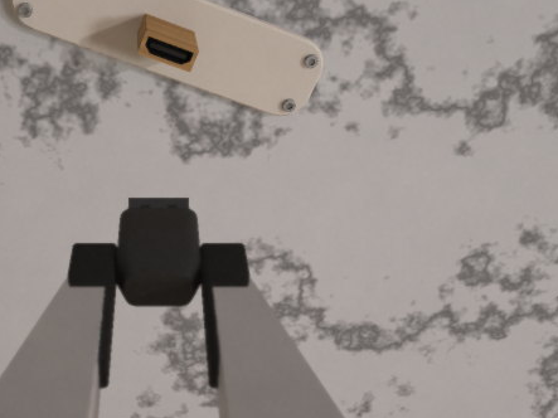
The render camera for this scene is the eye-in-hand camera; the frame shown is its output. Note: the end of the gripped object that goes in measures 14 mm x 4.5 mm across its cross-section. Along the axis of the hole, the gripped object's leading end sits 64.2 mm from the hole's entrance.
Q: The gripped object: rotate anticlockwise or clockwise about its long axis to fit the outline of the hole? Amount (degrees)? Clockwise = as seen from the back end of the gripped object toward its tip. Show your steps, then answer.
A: Across its tip, its midline runs from (129, 205) to (188, 205)
Matched to the hole, that would run from (130, 196) to (186, 215)
So it's rolled about 21° anticlockwise
So: clockwise, 21°
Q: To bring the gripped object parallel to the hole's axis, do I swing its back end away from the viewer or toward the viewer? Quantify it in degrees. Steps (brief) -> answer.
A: Tip at (158, 205)
30 mm back along its center line: (158, 276)
If it were straight, that would be at (164, 279)
The difference has a component of 3.3 px toward the viewer
At about 3.99 px/mm, that's 3.3 / 3.99 = 0.8 mm
Its back end leans asin(0.8 / 30) = 2° that way, so its tip points away from the viewer
So: away, 2°
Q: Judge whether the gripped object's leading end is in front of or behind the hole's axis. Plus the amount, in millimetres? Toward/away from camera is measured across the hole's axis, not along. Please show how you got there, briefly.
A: Tip at (158, 205), hole at (168, 51)
Gap along the axis ≈ 64.2 mm
Pushed straight in, it lands at (150, 99)
Its miss has a component of 45.1 px away from the viewer
Scale that way ≈ 3.21 px/mm
Offset = 45.1 / 3.21 = 14.0 mm
So: behind, 14.0 mm
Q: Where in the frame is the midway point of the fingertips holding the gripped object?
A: (158, 257)
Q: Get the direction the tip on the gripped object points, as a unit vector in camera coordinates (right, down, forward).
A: [0.00, -0.54, 0.84]
